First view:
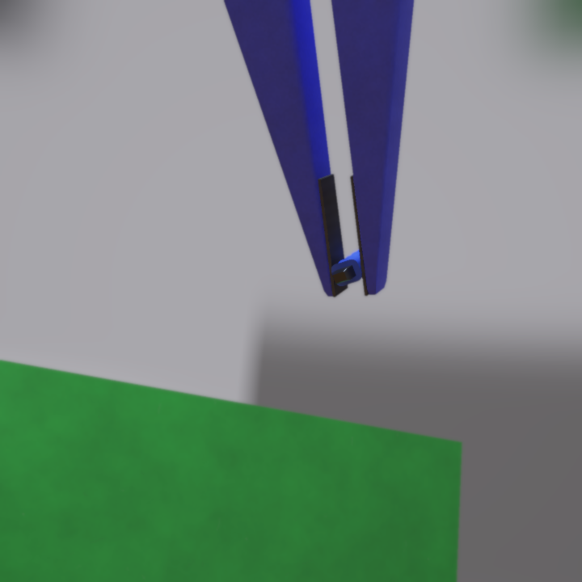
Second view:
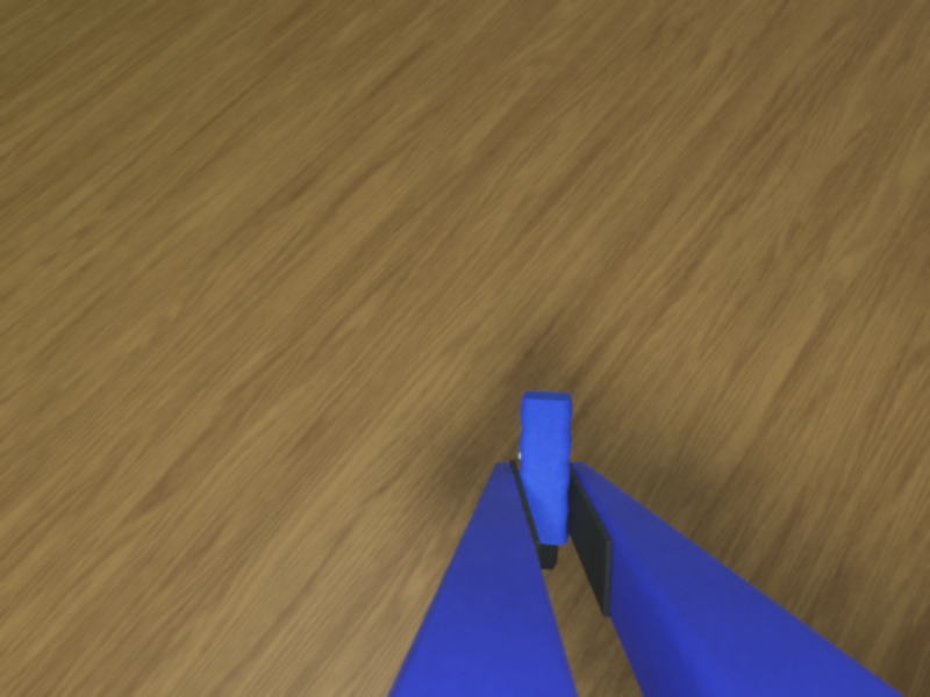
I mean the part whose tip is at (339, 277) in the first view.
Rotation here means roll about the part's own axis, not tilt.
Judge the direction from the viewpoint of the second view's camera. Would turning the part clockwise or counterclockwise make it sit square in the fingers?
Counterclockwise
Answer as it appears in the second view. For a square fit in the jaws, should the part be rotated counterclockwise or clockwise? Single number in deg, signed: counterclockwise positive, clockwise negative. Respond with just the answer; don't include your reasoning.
14
